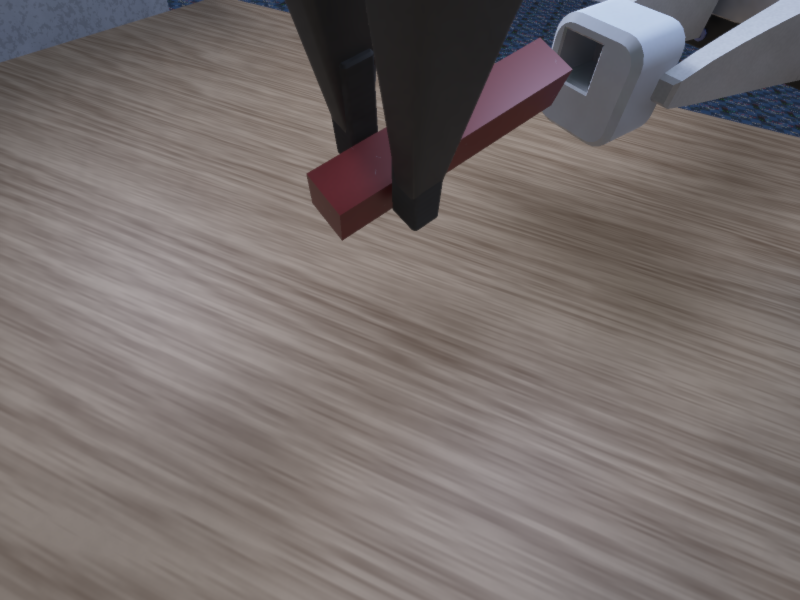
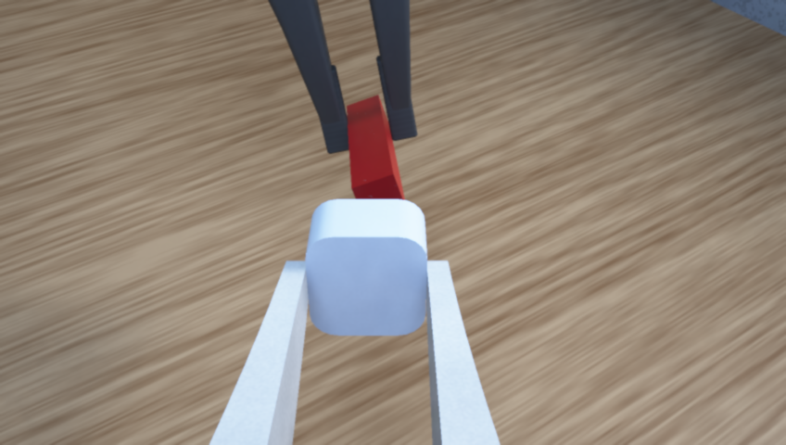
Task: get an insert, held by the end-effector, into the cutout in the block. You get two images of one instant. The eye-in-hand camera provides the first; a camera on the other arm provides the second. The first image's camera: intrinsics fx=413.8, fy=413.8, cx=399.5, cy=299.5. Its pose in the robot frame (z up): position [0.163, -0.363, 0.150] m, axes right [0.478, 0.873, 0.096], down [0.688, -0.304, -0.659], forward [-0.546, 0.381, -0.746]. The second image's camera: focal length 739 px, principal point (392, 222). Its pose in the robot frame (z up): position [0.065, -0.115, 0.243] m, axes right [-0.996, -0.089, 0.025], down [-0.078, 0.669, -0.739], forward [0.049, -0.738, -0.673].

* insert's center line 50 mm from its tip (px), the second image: (370, 135)
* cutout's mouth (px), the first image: (575, 61)
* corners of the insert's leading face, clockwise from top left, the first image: (540, 37), (572, 69), (551, 105), (522, 75)
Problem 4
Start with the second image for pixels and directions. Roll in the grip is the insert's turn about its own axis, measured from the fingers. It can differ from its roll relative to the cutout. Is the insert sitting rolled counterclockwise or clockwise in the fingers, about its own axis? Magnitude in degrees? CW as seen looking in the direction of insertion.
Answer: clockwise, 8.4°
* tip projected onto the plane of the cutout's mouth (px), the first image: (579, 59)
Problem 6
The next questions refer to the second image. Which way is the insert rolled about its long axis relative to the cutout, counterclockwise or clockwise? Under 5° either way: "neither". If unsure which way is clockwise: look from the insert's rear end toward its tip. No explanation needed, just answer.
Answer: clockwise
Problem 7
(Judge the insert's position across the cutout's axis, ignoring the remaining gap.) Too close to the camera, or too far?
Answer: Too close.
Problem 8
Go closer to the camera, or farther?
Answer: Farther.
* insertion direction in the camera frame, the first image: [0.83, -0.46, 0.31]
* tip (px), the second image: (379, 200)
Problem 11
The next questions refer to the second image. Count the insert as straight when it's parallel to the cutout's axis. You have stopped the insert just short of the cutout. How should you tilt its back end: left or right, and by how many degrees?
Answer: Right, 4.1°
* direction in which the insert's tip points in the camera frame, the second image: [0.07, 0.46, -0.89]
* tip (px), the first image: (545, 72)
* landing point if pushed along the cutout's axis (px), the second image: (379, 226)
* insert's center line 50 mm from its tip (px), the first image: (398, 163)
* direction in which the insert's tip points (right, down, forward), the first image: [0.78, -0.57, 0.25]
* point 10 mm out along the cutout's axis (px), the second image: (383, 208)
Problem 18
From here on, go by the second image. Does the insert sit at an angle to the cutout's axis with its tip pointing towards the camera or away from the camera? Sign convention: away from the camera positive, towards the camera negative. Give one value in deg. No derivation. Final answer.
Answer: -6.6
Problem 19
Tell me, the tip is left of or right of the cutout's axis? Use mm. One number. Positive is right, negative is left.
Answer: -1.0
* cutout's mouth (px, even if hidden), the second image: (382, 229)
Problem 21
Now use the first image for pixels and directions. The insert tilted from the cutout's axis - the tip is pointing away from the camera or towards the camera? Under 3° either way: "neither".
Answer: neither
